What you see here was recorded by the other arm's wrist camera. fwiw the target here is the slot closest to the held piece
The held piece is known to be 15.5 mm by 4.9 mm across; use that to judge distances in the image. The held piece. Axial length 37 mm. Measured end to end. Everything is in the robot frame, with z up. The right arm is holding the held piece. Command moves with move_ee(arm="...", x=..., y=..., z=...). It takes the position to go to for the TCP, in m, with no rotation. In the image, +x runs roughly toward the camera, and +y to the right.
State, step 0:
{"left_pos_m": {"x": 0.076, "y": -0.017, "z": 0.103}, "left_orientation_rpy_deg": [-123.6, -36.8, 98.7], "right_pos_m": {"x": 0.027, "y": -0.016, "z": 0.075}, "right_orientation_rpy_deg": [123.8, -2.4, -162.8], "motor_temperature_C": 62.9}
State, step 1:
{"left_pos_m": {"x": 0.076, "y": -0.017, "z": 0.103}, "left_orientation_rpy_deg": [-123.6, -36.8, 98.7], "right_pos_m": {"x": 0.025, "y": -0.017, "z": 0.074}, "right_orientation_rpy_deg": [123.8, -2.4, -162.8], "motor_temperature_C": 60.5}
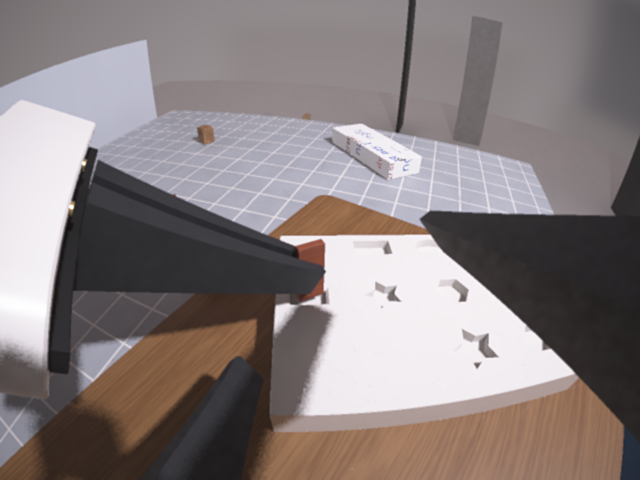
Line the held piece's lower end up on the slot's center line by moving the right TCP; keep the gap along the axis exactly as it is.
move_ee(arm="right", x=0.025, y=-0.018, z=0.074)
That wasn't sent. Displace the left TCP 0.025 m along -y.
move_ee(arm="left", x=0.076, y=-0.042, z=0.103)
